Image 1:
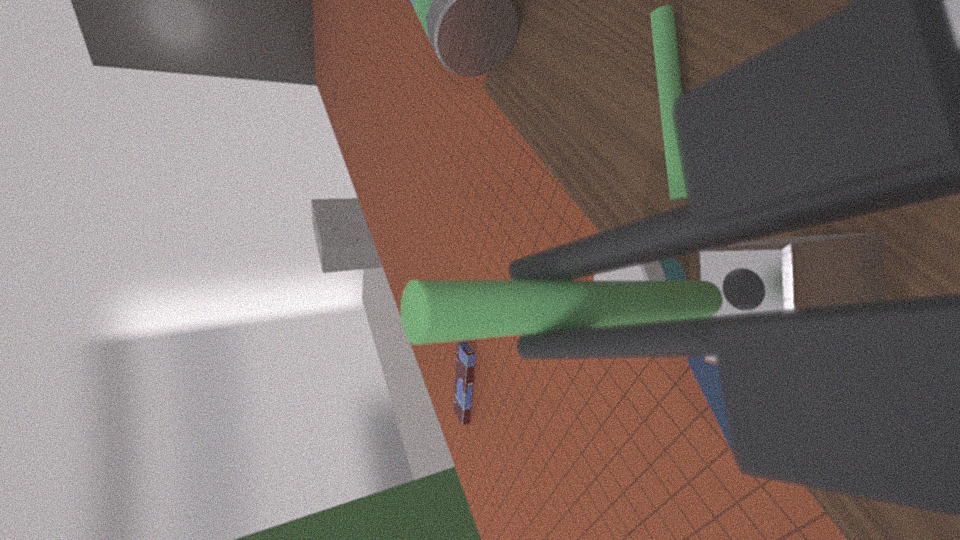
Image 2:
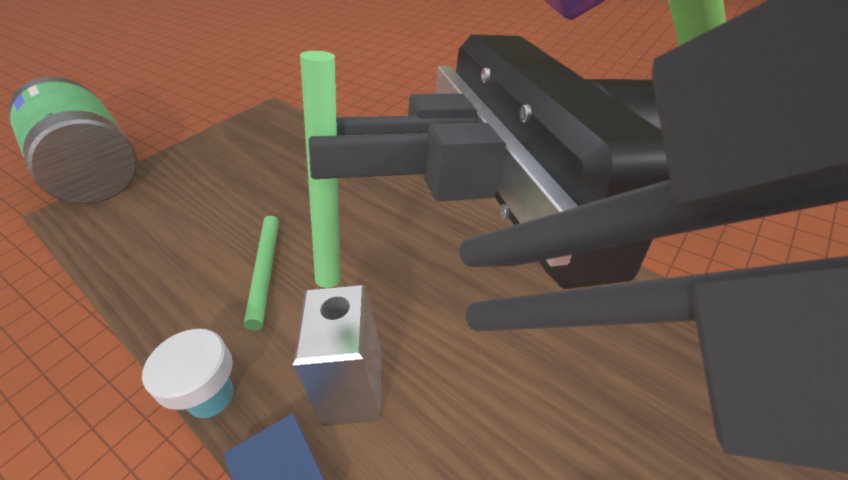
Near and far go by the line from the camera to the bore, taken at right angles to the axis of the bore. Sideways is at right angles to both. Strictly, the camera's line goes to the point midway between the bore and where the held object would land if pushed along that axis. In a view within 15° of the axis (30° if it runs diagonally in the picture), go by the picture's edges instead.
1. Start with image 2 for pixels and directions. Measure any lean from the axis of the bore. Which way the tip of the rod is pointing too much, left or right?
It points too much to the left.
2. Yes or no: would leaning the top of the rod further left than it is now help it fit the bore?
yes
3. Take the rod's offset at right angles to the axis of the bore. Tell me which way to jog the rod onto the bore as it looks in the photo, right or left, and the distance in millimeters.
Left, 0.6 millimeters
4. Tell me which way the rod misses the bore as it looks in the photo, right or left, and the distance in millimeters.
Right, 0.6 millimeters
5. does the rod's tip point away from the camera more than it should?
no
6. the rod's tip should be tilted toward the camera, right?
no
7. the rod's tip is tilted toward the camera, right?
yes
